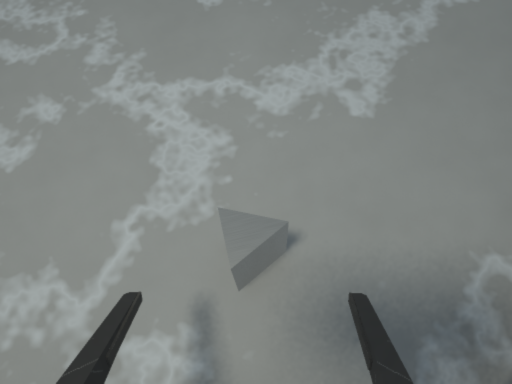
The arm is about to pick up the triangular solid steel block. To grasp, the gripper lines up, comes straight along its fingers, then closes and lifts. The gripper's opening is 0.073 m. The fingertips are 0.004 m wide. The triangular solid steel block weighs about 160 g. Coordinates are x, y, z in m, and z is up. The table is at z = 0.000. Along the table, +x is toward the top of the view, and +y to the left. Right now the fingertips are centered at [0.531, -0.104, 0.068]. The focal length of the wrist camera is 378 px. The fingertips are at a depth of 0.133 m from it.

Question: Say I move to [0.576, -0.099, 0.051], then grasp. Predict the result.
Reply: The fingers miss it, and close on air.
